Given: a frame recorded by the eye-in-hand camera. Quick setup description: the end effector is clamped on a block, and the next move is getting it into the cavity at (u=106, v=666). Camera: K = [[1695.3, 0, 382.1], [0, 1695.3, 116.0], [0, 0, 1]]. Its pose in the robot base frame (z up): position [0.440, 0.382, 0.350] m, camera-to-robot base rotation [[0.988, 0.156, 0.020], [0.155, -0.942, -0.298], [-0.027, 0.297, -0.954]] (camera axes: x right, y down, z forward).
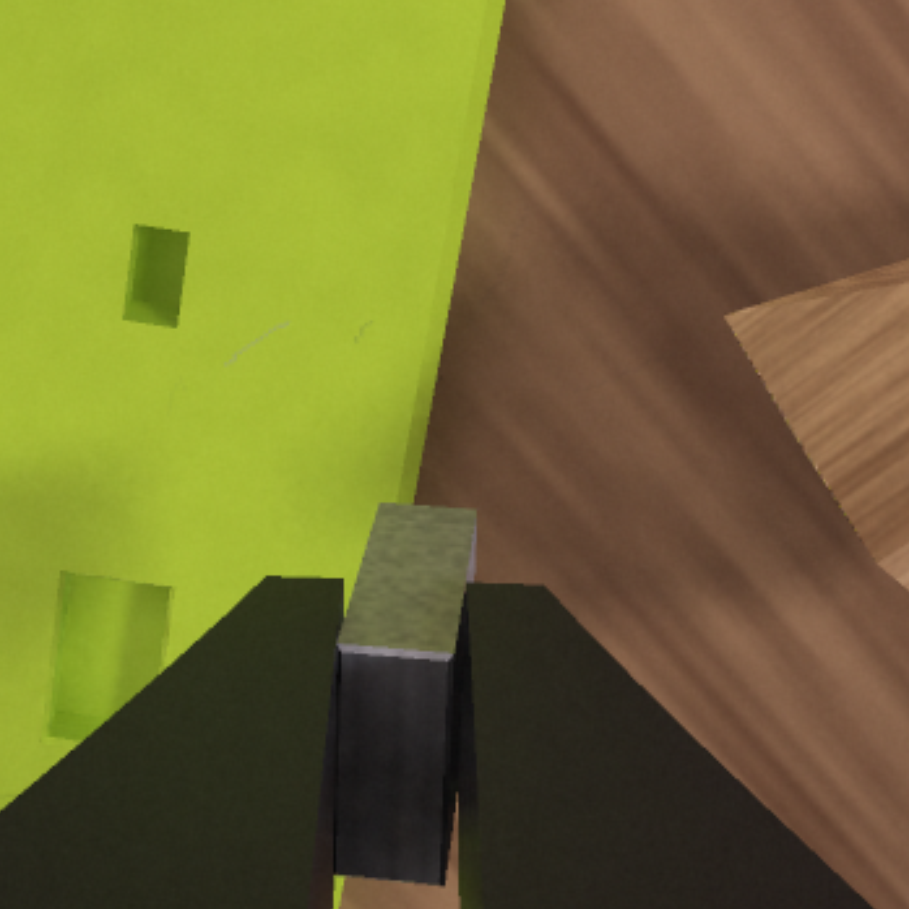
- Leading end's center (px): (425, 603)
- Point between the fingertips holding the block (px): (402, 683)
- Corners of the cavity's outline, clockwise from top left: (65, 575), (169, 591), (147, 754), (46, 739)
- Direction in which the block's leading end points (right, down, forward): [0.12, -0.18, 0.98]
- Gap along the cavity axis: 25 mm
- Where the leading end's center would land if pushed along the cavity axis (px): (426, 434)
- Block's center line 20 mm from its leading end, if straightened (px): (424, 798)
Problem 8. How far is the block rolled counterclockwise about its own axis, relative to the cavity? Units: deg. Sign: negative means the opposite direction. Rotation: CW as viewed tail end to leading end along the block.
8
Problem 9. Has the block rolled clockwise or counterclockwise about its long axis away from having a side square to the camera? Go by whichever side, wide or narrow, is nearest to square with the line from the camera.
Counterclockwise
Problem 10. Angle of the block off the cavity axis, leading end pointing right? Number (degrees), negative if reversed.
6
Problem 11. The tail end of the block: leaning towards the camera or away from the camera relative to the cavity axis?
Towards
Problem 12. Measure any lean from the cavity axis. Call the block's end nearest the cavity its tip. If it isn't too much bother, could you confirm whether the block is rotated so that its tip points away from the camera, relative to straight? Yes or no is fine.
Yes
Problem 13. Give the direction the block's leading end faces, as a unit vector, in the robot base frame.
[0.11, -0.10, -0.99]
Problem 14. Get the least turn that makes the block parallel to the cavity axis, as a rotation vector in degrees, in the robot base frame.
[6, 6, 0]
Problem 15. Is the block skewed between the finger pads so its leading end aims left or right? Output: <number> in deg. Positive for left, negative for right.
-5
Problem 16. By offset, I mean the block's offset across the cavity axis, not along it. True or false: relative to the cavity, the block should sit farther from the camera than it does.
True
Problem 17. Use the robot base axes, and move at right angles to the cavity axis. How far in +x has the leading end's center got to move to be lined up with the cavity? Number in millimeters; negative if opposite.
-24
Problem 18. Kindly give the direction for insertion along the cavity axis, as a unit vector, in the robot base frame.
[0.00, 0.00, -1.00]
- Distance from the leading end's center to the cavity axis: 36 mm
